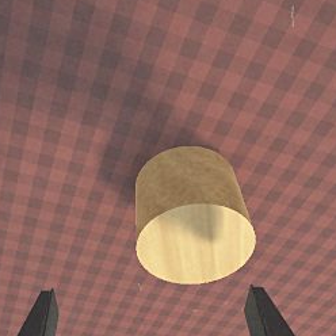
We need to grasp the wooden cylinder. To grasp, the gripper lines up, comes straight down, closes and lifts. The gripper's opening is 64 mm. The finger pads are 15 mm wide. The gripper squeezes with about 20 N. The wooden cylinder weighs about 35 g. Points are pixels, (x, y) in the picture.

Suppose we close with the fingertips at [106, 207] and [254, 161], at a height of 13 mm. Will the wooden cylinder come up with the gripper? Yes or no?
Yes
